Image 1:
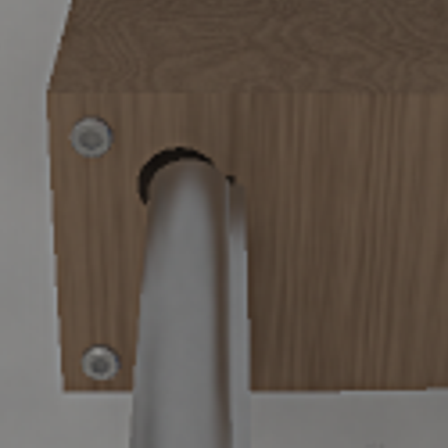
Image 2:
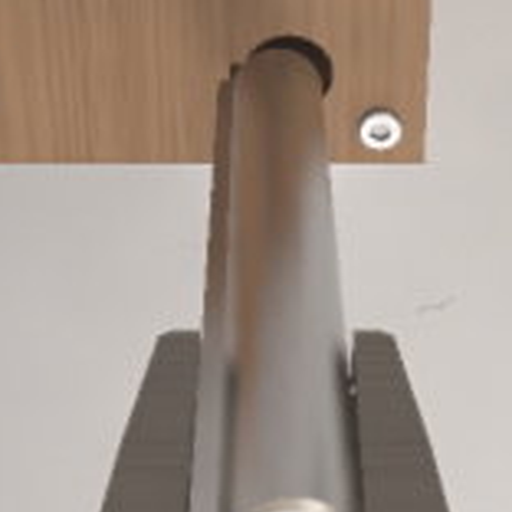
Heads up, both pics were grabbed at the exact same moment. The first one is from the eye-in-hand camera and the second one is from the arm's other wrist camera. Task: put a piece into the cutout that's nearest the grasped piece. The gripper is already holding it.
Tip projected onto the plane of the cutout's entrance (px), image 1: (189, 182)
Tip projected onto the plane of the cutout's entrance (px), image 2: (277, 77)
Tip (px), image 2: (277, 87)
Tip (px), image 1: (189, 190)
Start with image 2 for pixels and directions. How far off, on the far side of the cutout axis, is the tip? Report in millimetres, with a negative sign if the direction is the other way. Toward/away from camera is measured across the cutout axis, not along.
0
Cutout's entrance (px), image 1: (179, 185)
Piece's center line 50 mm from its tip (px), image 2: (284, 339)
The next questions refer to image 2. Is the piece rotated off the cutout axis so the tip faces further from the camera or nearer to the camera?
Further
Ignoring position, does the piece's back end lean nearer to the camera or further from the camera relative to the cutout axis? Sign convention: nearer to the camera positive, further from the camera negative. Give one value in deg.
8
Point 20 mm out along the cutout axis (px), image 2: (289, 176)
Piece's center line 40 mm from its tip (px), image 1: (182, 420)
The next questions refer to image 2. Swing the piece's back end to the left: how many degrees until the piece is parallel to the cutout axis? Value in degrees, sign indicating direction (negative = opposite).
1
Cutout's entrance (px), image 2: (288, 74)
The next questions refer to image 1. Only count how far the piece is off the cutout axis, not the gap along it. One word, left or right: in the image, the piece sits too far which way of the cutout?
right
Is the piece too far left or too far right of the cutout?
right
